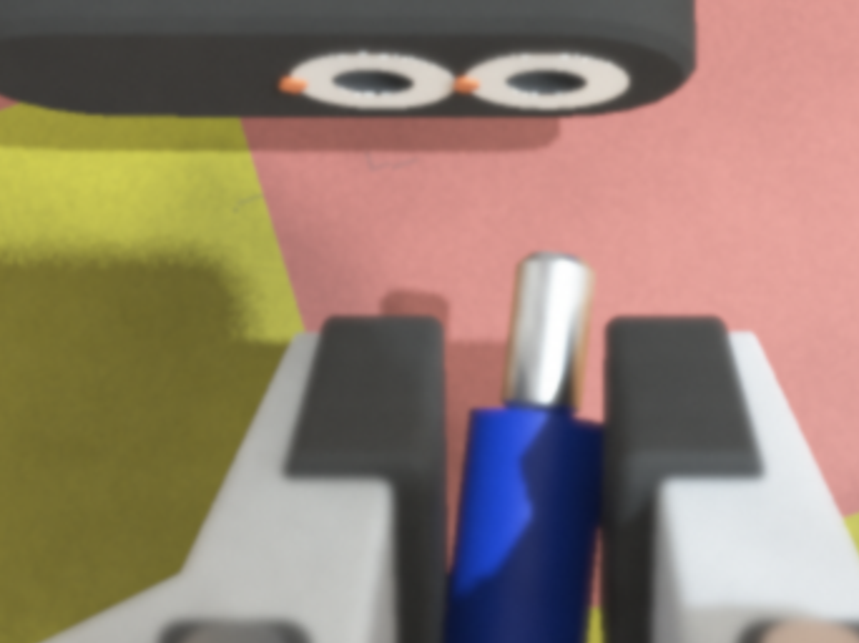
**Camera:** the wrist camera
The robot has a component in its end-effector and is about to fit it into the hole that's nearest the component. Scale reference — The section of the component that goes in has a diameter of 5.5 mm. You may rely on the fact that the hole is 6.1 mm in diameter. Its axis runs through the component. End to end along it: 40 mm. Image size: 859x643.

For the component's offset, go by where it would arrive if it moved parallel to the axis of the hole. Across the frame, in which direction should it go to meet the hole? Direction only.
left
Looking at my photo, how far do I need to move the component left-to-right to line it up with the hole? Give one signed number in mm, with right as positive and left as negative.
-0.8 mm
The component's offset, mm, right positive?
0.8 mm
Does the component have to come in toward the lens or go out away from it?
out
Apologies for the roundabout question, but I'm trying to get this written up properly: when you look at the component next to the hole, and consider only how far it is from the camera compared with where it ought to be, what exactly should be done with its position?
Move it farther from the camera
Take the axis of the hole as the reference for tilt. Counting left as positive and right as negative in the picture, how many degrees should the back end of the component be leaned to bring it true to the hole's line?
-6°
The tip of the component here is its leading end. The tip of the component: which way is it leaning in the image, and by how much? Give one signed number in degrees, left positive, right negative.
-6°
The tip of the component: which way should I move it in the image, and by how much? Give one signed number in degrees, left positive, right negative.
6°
